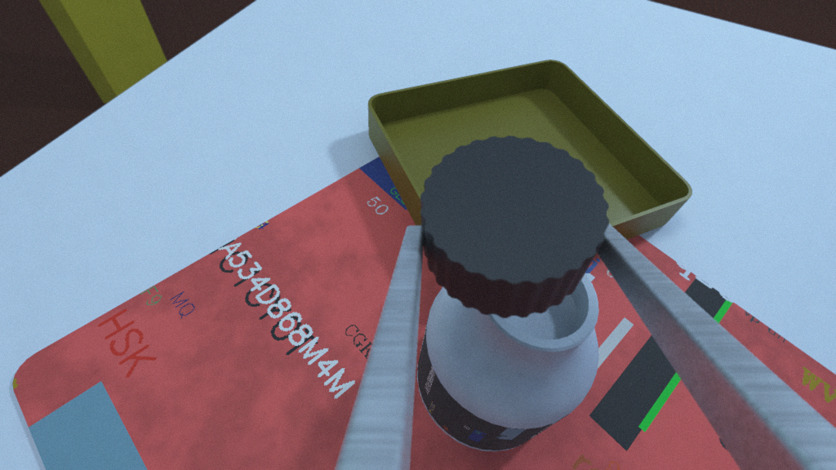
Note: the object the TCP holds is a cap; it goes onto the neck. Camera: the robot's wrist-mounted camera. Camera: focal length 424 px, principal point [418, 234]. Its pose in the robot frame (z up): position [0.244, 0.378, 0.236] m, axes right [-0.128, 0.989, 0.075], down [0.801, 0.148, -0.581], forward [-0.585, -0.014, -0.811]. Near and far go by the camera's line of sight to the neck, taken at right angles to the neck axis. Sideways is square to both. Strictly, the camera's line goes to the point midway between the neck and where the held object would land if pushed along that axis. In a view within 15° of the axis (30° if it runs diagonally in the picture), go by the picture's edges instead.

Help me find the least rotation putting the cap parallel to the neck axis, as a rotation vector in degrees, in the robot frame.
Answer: [-7, -3, 0]
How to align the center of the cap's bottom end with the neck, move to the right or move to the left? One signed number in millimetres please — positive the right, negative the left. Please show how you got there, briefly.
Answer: Leading end at [503, 242], neck at [539, 292]
Gap along the axis ≈ 28.8 mm
Pushed straight on, it lands at [485, 286]
Its miss has a component of 50.9 px to the left
Scale that way ≈ 2.78 px/mm
Offset = 50.9 / 2.78 = 18.3 mm
Answer: 18.3
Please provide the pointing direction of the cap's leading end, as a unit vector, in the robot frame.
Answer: [-0.05, 0.12, -0.99]
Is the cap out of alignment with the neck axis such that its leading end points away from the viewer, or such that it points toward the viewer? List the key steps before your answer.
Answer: If it were straight, the cap would be seen about 38° from end-on
It's seen about 33° from end-on
Its tail end leans 38 - 33 = 5° toward the viewer, so its leading end points away from the viewer
Answer: Away
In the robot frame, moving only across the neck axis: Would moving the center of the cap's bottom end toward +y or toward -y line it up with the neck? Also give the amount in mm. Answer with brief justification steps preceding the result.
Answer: Move to the right ≈ 18.3 mm, along [0.40, 0.91, 0.00]
Move away from the viewer ≈ 9.2 mm, along [-0.91, 0.40, 0.00]
y: 18.3 × 0.91 + 9.2 × 0.4 = 20.3 mm
Answer: +y, 20.3 mm
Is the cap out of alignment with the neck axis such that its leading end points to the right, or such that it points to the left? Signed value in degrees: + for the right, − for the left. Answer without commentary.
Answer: 5
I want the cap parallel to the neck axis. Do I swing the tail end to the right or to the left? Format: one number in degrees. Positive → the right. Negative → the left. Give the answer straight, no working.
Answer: 5
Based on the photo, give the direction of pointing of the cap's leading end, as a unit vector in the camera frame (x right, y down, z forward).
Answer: [0.06, 0.55, 0.83]
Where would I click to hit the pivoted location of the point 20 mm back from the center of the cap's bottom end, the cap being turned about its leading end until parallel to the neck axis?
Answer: [520, 202]
